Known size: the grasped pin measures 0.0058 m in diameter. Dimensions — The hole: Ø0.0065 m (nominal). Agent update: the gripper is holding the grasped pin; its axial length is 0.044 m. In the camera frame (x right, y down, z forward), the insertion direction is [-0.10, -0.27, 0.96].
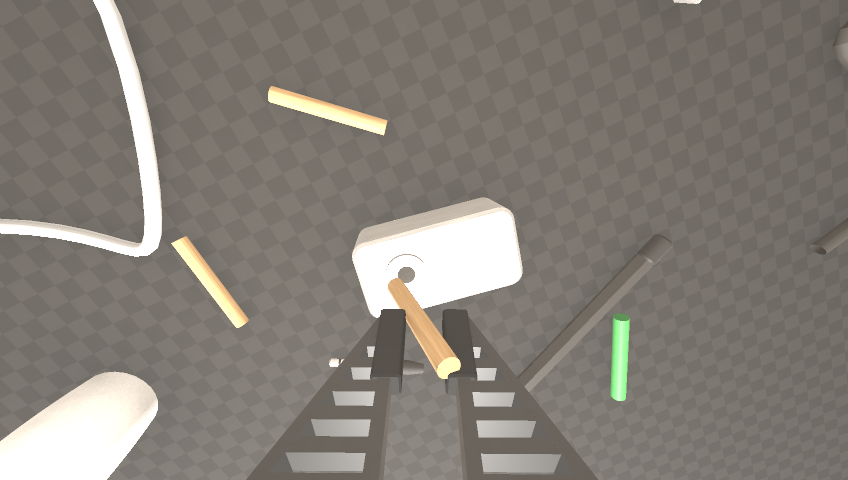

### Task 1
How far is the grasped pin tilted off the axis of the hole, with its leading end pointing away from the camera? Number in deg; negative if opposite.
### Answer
-4
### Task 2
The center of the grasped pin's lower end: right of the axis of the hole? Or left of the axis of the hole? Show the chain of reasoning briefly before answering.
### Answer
Leading end at (395, 285), hole at (406, 274)
Gap along the axis ≈ 8.8 mm
Pushed straight in, it lands at (395, 276)
Its miss has a component of 11.4 px left
Scale that way ≈ 2.73 px/mm
Offset = 11.4 / 2.73 = 4.2 mm
Final answer: Left
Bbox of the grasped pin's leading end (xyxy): [387, 278, 403, 293]
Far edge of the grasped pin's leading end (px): (396, 293)
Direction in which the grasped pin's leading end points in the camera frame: [-0.35, -0.30, 0.89]
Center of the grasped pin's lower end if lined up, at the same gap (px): (407, 284)
